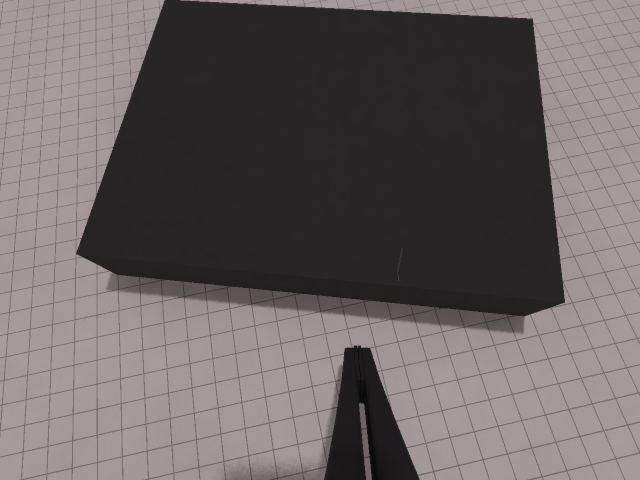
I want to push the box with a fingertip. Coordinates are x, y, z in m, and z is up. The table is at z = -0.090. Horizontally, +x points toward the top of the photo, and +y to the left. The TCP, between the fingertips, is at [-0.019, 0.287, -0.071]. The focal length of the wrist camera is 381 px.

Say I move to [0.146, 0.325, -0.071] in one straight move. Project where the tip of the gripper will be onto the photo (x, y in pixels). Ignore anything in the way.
[279, 45]

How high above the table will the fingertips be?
0.019 m

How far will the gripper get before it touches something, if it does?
About 0.025 m
